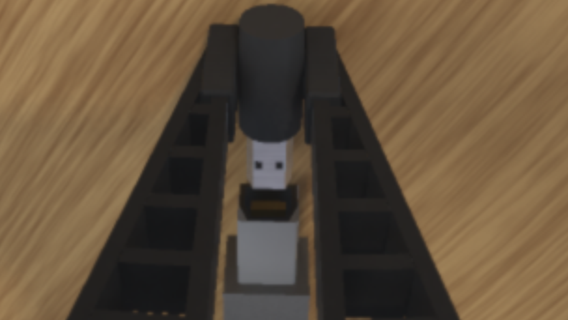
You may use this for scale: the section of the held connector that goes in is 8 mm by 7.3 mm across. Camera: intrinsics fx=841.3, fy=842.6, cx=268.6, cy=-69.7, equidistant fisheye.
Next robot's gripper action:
It's lined up and straight, so guide it straight in.
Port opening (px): [268, 202]
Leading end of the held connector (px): [269, 175]
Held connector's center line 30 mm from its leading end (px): [271, 35]
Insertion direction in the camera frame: [-0.02, 0.90, 0.43]
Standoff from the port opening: 6.5 mm
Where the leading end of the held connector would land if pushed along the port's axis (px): [268, 201]
